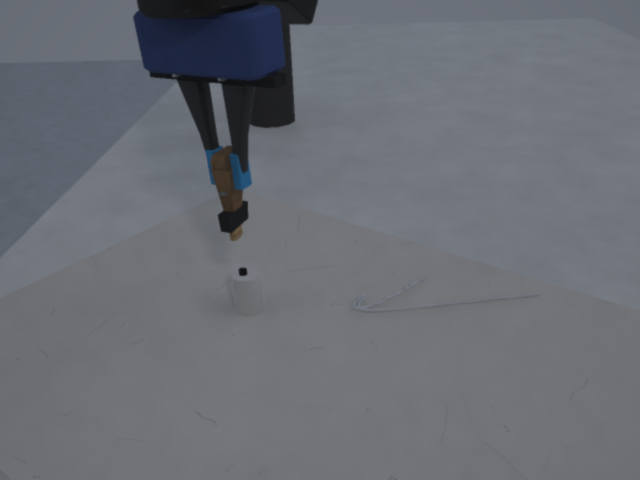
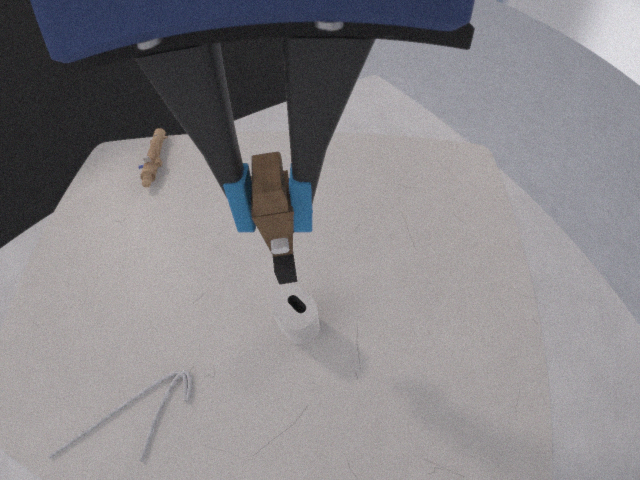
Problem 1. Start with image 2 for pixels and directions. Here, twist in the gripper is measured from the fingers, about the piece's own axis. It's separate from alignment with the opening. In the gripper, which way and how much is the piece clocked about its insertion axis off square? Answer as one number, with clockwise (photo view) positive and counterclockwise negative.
-9.4°
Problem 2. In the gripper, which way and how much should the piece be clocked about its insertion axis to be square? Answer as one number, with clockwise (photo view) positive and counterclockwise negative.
9.4°
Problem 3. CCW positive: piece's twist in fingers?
+9.4°
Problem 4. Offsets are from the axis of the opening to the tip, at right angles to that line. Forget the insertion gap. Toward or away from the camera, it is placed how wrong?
Too far away from the camera
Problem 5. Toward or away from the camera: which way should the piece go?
Toward the camera
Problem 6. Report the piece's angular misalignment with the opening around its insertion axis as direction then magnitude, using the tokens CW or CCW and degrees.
CW 33.8
